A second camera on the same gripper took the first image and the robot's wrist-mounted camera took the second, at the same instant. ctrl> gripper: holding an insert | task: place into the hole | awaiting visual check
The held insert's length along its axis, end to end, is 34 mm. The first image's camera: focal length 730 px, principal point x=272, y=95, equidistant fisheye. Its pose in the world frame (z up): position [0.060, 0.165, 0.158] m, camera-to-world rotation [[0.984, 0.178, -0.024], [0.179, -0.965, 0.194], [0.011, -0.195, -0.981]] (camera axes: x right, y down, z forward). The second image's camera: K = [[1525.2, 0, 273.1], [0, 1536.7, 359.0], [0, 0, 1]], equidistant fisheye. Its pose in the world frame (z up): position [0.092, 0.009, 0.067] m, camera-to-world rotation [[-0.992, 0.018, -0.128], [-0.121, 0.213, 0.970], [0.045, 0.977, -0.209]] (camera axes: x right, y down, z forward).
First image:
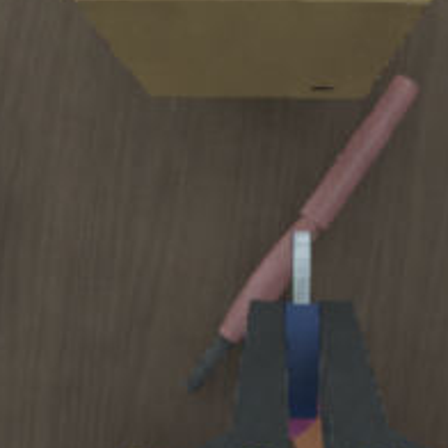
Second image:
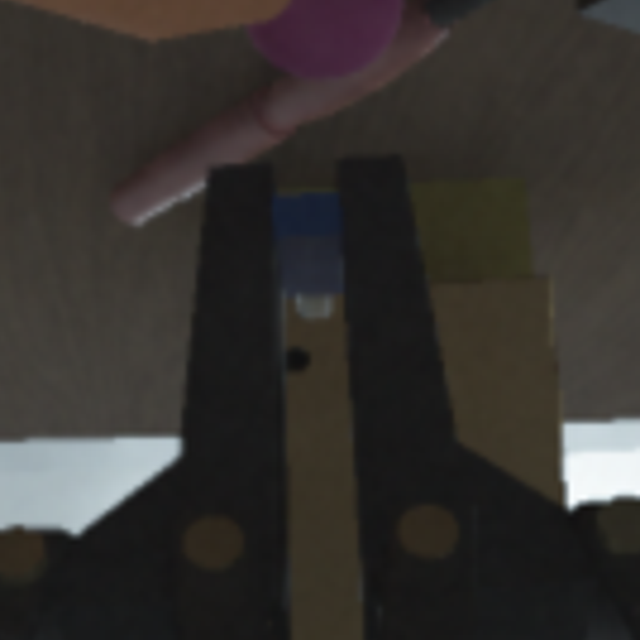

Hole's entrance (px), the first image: x=322, y=88
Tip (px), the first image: x=302, y=232
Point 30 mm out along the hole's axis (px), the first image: x=321, y=254
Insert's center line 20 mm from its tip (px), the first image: x=301, y=343
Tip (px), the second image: x=315, y=307
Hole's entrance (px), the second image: x=292, y=360
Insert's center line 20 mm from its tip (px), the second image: x=310, y=257
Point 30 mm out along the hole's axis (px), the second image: x=281, y=301
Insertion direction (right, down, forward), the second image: [0.05, 0.21, 0.98]
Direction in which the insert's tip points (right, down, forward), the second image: [0.05, 0.21, 0.98]
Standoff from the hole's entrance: 26.1 mm
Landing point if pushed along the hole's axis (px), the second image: x=319, y=358
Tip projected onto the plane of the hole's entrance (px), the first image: x=303, y=88
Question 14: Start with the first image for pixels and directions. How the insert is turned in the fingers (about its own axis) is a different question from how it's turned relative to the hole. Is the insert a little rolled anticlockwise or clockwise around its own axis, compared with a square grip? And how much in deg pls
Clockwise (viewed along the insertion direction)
Can't tell exactly from this view: probably between 24 degrees clockwise and 13 degrees anticlockwise. A closer look or another angle would help.
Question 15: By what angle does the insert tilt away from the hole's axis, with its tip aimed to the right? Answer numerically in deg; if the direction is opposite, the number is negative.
0
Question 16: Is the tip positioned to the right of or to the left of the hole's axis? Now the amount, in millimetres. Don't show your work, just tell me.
3.5 mm left
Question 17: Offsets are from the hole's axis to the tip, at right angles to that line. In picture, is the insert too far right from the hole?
No
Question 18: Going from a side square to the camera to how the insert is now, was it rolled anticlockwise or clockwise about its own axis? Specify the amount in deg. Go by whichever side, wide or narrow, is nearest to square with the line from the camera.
Unclear from this view: probably between 12 degrees clockwise and 38 degrees anticlockwise. I'd look again from closer, or from another side.
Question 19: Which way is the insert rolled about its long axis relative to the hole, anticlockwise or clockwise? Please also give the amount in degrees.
Hard to tell from this view: probably between 21 degrees clockwise and 17 degrees anticlockwise. I'd look again from closer, or from another side.
